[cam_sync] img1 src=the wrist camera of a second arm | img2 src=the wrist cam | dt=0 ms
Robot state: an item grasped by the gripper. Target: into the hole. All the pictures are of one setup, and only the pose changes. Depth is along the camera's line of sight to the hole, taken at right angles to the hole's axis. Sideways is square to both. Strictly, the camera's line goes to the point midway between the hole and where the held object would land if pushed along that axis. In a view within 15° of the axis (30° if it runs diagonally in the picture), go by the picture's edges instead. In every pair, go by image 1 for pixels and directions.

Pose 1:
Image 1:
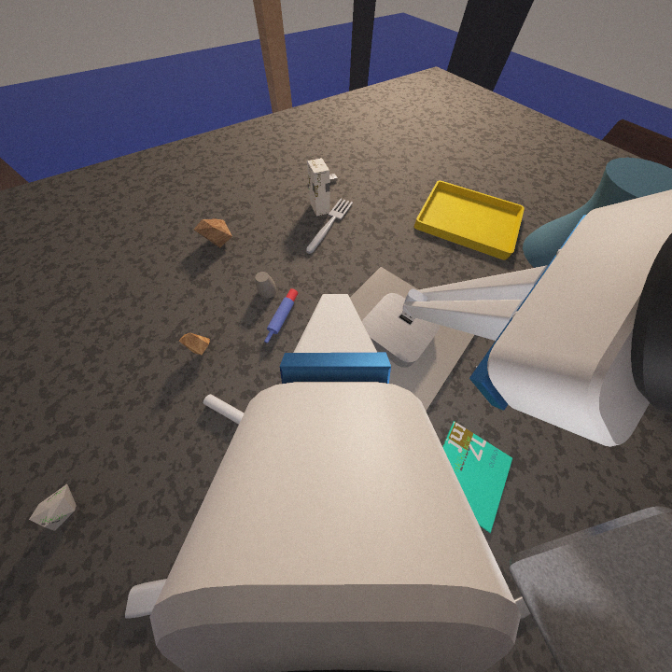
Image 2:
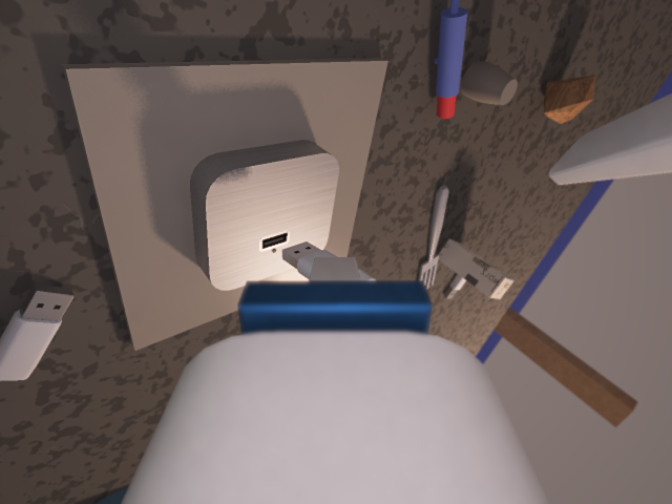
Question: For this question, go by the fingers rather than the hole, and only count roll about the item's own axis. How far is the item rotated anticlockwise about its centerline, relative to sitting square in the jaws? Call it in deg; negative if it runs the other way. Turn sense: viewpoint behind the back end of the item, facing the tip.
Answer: 0

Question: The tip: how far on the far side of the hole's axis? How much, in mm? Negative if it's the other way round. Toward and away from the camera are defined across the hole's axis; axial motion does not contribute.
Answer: -7.5

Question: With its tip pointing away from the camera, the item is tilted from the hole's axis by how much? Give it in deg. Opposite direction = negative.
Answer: +13

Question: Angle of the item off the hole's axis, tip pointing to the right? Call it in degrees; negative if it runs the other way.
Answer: +2

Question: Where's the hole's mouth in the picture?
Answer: (405, 319)

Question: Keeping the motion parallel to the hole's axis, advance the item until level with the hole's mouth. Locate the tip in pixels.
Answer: (403, 325)

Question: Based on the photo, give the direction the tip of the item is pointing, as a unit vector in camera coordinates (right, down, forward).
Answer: [0.14, 0.27, 0.95]

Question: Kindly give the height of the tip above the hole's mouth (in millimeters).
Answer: 17.1 mm

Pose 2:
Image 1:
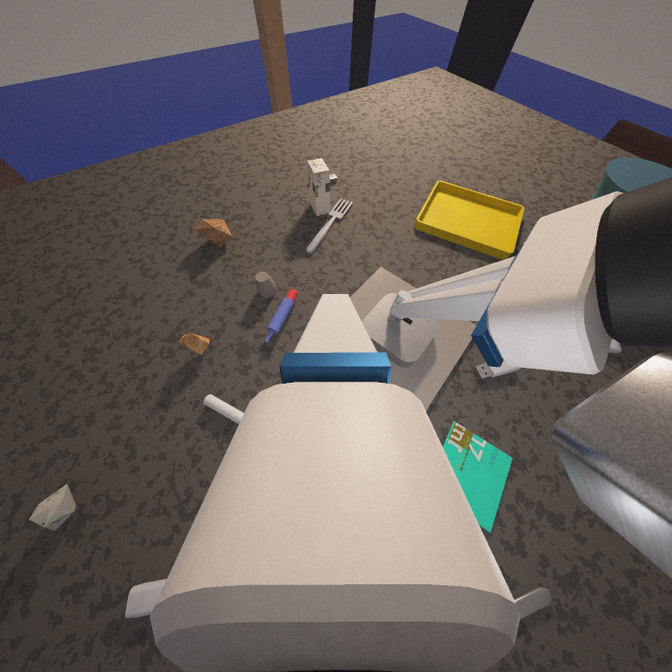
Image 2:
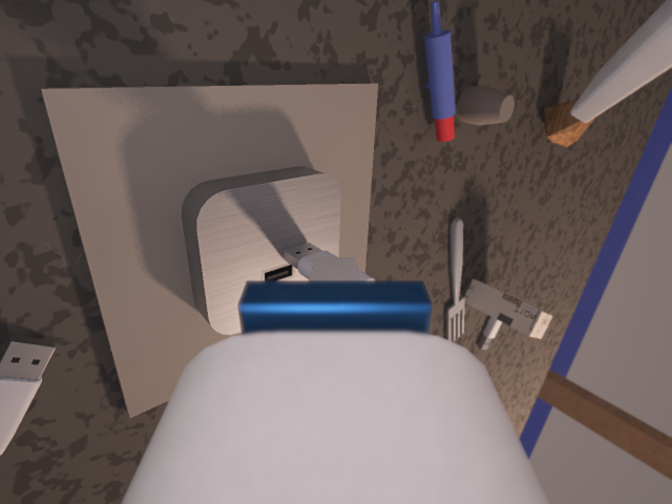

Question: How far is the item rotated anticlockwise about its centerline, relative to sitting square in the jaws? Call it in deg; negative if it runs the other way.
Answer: 0

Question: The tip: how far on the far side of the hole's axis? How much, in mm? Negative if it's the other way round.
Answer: -6.4

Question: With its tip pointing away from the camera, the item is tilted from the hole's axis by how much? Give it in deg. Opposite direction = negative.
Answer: +2

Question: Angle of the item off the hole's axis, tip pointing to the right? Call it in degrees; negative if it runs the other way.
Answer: -2

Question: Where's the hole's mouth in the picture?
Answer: (405, 319)

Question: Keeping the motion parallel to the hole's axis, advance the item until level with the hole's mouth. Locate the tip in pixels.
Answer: (393, 319)

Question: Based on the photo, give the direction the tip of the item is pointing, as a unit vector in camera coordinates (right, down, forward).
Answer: [-0.03, 0.40, 0.91]

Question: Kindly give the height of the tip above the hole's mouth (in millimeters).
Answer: 0.4 mm

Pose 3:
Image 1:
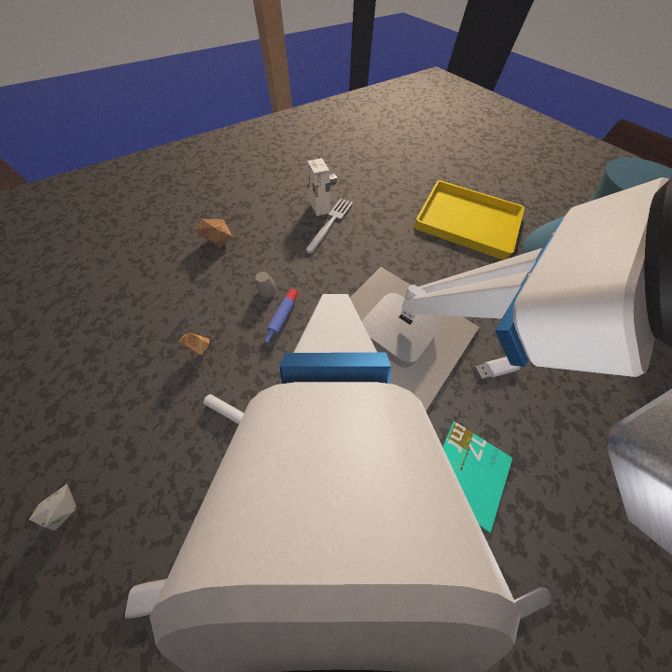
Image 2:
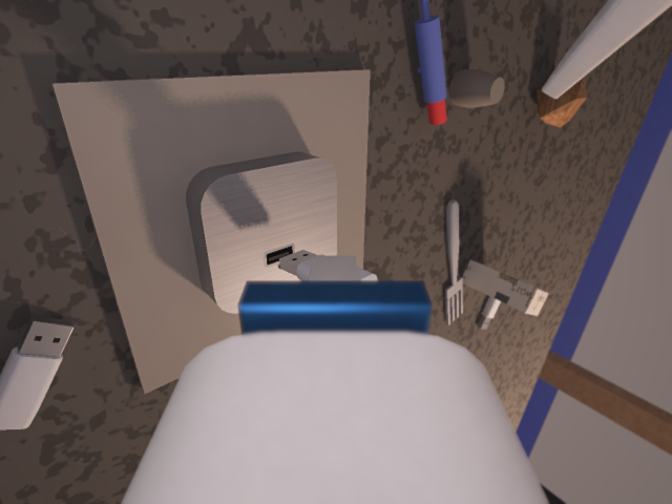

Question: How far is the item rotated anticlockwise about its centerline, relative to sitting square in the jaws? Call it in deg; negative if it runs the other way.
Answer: 0

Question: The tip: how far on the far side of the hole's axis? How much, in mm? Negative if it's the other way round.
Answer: -2.3

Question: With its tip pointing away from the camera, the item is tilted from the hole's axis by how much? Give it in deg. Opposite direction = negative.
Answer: +6

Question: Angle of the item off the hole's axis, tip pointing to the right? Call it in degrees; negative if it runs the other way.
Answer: +5

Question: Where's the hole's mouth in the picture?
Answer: (405, 319)

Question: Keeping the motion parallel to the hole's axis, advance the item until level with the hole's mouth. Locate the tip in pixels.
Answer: (404, 320)

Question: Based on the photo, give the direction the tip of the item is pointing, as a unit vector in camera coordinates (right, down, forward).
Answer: [0.10, 0.40, 0.91]

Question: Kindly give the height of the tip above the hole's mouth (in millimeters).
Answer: 9.6 mm

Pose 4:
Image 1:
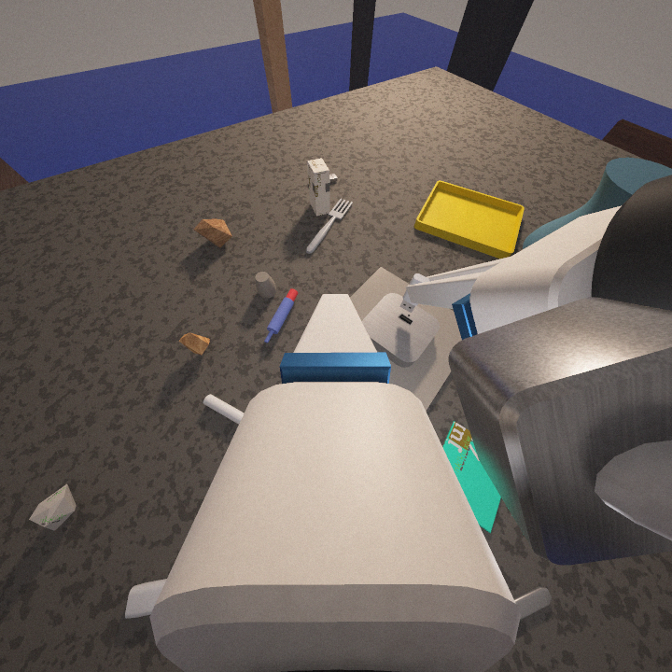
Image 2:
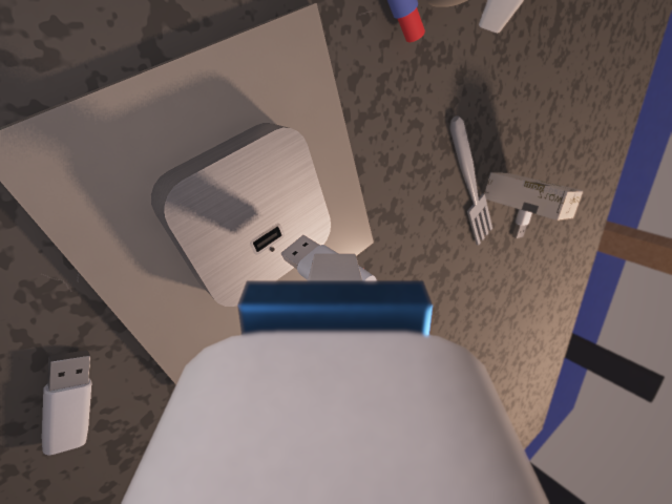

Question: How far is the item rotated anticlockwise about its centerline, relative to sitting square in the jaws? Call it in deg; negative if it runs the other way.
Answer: +24

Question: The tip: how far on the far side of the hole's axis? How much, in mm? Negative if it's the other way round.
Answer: +3.9

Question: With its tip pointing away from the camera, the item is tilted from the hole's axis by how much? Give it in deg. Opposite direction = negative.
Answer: -2

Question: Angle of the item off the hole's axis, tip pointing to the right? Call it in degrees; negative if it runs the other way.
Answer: 0

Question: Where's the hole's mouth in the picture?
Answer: (405, 319)

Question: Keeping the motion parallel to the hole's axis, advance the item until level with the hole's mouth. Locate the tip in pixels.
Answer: (403, 314)

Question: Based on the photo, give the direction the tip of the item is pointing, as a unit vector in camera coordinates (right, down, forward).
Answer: [-0.05, 0.47, 0.88]

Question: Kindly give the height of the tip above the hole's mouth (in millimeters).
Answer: 10.2 mm

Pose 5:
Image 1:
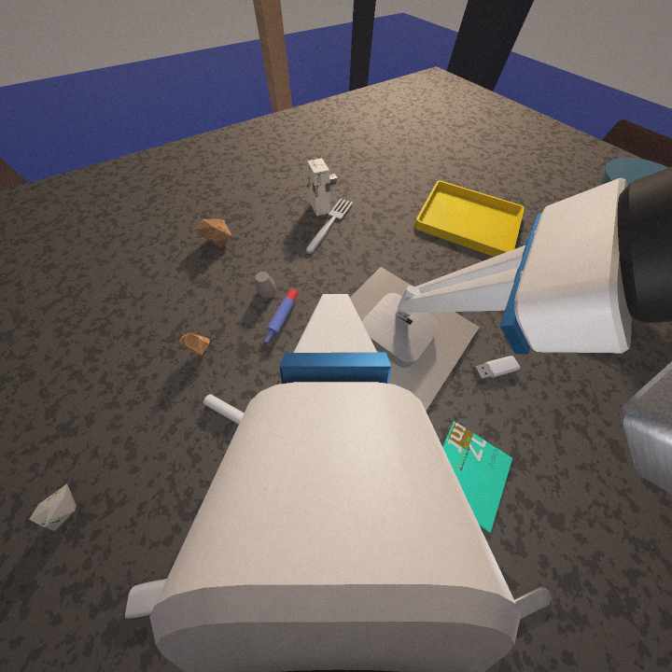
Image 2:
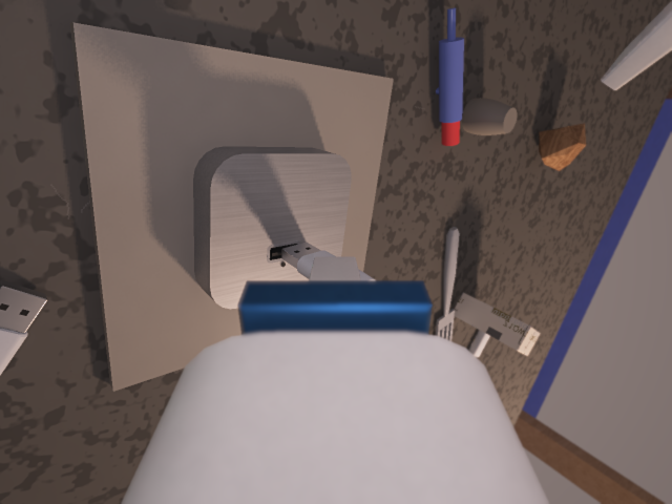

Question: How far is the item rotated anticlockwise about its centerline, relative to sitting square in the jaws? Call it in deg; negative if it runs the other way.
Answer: -3

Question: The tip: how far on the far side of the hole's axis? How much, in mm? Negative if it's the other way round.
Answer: +0.8

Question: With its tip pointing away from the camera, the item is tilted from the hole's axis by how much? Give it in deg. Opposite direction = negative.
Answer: 0

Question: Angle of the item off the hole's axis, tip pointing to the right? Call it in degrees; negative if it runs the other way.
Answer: 0

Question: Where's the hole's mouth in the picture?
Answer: (405, 319)

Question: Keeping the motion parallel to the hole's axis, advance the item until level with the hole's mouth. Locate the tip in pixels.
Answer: (401, 316)

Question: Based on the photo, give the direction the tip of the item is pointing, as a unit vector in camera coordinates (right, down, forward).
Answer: [-0.02, 0.44, 0.90]

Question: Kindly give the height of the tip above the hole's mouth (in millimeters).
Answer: 0.2 mm
